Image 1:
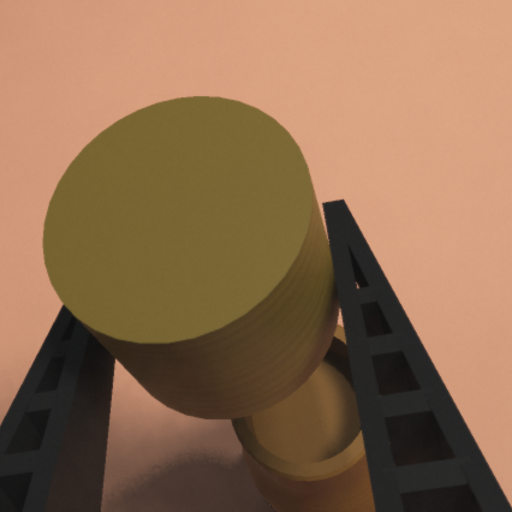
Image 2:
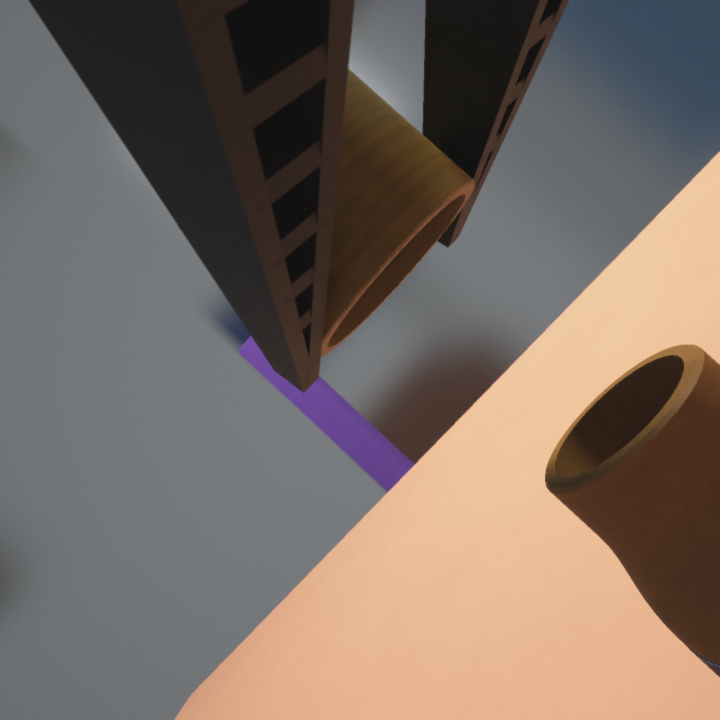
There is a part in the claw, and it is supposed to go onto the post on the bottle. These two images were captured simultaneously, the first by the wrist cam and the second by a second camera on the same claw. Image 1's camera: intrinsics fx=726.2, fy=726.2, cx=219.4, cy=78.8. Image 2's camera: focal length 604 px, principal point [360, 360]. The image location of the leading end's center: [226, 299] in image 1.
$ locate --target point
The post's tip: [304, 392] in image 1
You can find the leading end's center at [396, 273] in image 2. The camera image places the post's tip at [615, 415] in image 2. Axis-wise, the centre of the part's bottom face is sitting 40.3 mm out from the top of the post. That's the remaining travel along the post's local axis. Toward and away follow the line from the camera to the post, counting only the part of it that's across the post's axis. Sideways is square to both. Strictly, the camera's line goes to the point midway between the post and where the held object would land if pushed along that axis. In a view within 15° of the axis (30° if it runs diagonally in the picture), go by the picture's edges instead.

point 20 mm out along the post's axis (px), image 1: [286, 356]
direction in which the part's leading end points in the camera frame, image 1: [0.24, 0.64, 0.73]
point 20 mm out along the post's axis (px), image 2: [519, 329]
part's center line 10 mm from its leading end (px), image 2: [350, 232]
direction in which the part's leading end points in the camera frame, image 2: [0.73, 0.68, -0.05]
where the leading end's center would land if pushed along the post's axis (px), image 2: [586, 446]
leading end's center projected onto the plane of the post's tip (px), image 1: [272, 383]

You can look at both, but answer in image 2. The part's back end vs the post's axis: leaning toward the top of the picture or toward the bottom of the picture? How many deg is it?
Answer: 0 degrees

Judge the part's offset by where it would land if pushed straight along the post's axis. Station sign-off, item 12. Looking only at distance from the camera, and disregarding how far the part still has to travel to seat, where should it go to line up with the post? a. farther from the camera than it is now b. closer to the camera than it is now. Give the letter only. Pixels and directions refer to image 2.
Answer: a

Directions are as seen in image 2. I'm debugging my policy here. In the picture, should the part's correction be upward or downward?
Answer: Upward

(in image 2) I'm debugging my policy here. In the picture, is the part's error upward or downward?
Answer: Downward

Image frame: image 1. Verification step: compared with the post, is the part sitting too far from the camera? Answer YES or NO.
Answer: YES

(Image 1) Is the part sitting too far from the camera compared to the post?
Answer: Yes
